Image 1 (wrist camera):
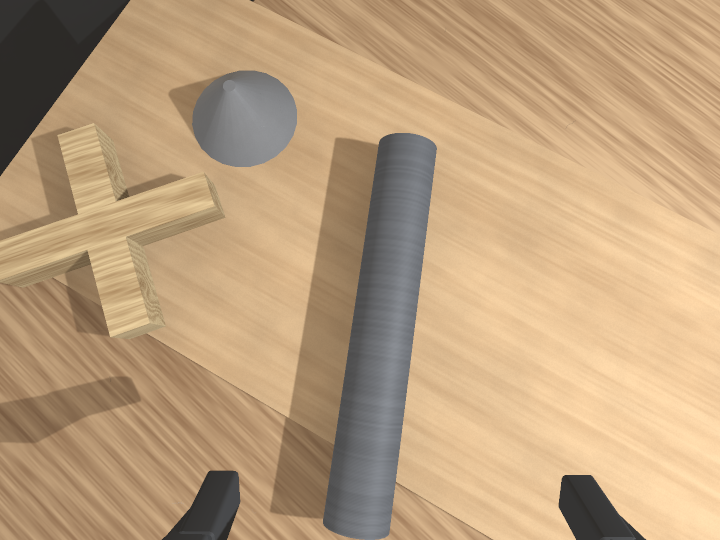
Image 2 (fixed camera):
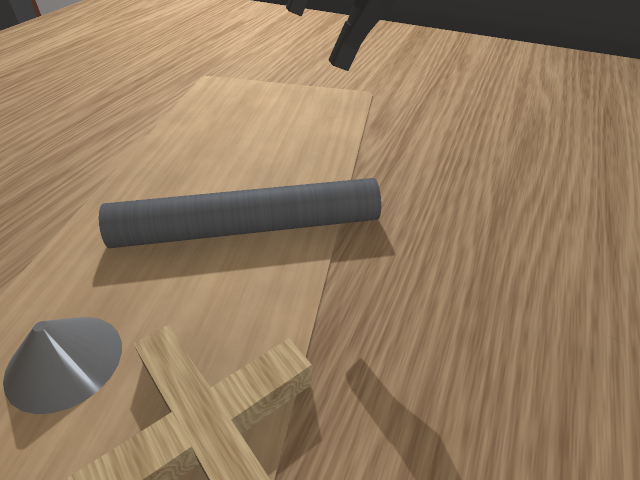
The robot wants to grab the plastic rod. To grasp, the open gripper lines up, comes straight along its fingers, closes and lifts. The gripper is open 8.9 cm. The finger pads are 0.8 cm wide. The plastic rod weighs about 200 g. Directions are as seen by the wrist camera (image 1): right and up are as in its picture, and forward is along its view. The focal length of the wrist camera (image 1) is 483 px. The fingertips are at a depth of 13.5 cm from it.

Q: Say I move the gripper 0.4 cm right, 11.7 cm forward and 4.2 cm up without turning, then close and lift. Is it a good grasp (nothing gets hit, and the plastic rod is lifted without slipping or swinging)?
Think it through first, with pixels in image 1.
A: Open fingertips: (303, 306) and (474, 307)
Their height above the table: 4.6 cm
Way in: clear.
Between the pads: nothing. They close 1.0 cm short of it.
Answer: No.
